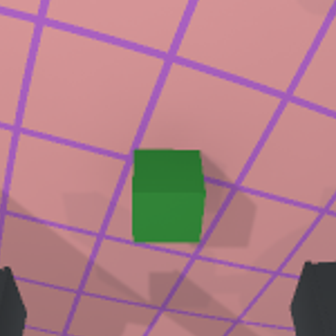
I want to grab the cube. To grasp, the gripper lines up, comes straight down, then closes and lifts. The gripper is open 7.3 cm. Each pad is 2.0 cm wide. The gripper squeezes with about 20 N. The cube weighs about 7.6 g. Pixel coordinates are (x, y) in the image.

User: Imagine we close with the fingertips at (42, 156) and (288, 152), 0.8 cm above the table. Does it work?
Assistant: Yes.
